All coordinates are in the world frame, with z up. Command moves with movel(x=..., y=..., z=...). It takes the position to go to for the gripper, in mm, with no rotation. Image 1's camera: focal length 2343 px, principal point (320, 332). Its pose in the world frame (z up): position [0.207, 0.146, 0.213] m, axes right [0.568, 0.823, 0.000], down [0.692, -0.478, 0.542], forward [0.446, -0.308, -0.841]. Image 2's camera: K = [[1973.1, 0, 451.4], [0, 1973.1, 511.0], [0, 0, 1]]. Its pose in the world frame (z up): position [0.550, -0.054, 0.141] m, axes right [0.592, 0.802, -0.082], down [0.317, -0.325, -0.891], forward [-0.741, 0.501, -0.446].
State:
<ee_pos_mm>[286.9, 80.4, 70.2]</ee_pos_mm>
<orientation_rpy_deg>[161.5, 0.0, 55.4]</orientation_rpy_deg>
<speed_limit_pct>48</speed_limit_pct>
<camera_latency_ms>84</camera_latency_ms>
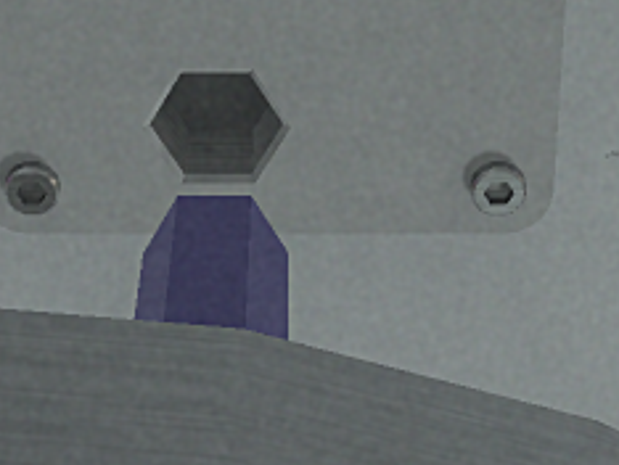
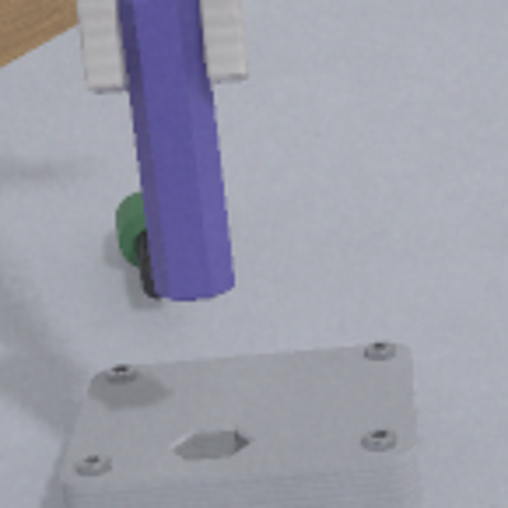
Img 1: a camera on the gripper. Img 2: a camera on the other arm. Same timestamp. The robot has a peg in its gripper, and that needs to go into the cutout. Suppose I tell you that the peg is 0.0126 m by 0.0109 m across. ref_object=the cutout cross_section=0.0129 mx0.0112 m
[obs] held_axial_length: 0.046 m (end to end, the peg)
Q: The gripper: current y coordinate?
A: 80.4 mm
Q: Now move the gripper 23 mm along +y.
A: movel(x=286.9, y=103.4, z=70.2)
